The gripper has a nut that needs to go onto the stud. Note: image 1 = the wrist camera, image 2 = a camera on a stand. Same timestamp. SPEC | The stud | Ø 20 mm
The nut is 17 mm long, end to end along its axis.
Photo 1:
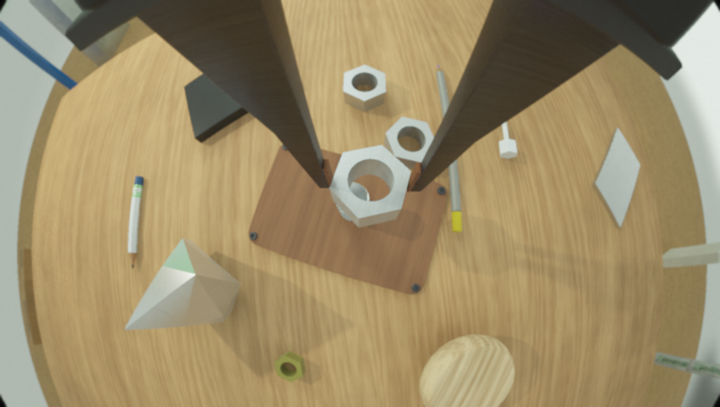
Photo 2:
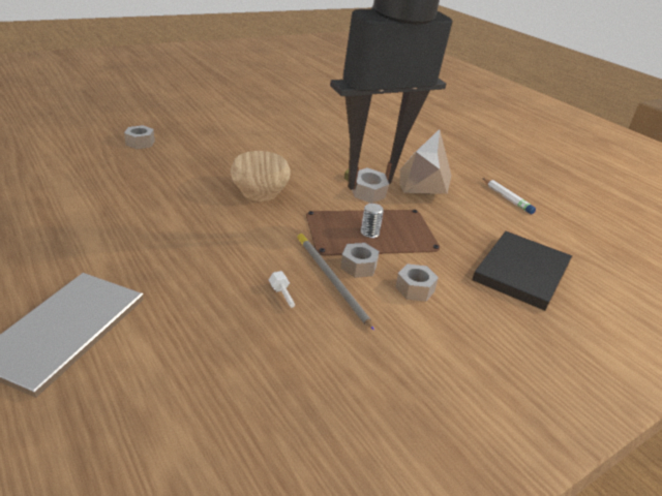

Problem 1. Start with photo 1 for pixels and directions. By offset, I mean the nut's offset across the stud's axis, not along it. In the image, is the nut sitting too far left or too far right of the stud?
Right
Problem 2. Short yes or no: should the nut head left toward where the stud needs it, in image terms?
Yes
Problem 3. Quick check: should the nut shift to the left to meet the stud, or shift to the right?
It should shift to the left.
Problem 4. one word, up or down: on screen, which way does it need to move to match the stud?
up
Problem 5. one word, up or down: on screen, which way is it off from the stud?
down
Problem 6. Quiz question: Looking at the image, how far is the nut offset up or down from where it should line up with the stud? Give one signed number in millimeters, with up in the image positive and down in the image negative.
-2 mm
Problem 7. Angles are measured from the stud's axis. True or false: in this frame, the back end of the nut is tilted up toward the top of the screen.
True
